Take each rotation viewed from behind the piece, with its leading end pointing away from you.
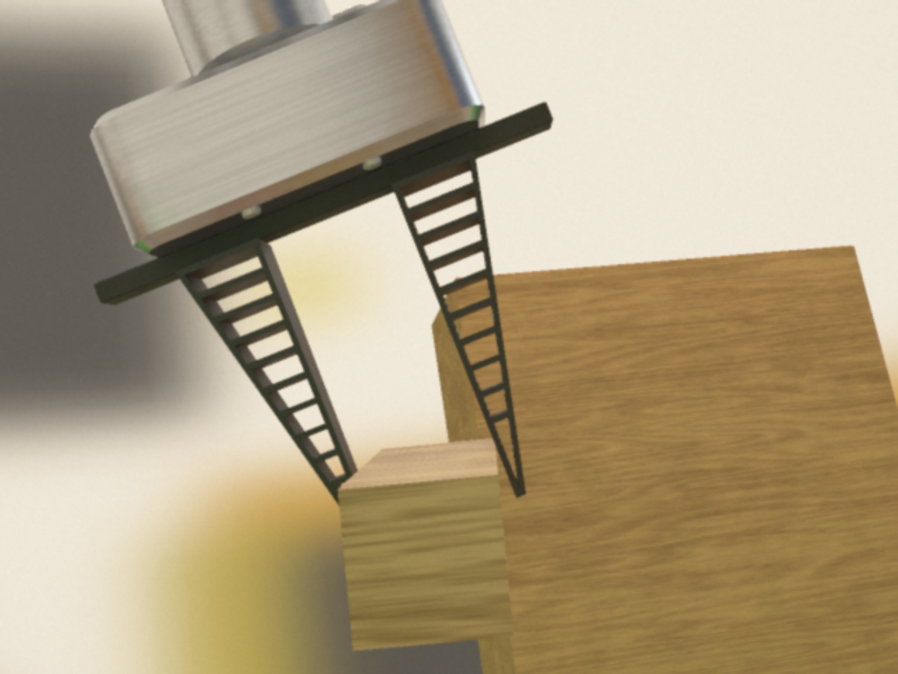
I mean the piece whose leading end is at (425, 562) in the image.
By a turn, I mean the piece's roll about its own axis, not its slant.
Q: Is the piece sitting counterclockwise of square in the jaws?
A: yes
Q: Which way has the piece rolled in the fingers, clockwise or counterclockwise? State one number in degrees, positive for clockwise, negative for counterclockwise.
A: -16
